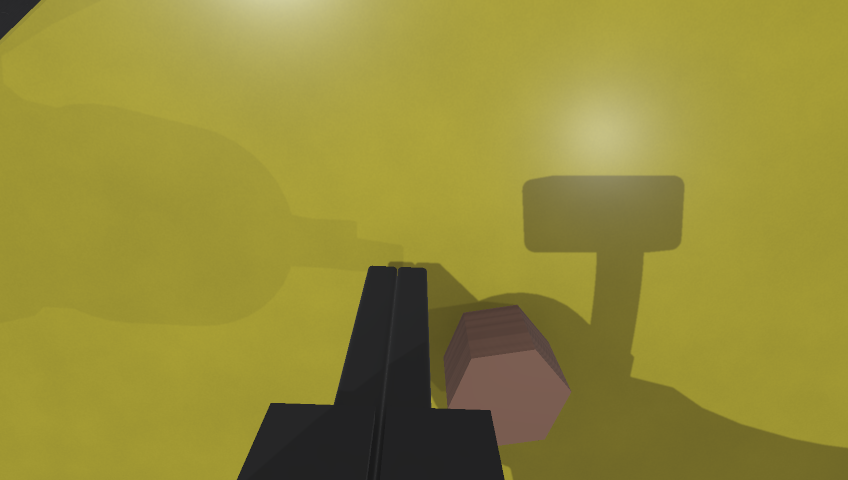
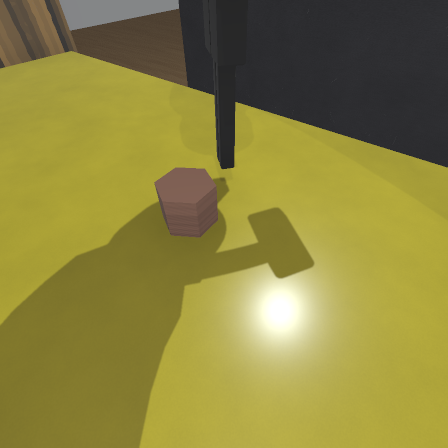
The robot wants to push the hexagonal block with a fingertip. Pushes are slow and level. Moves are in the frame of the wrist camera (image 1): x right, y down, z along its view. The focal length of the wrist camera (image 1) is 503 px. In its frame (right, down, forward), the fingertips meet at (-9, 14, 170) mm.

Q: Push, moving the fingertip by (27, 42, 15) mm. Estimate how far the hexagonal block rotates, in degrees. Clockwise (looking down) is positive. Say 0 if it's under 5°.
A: -22

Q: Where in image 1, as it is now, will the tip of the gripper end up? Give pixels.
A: (473, 391)

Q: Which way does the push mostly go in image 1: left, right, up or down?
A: down

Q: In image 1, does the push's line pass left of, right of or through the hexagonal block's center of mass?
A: Left of it
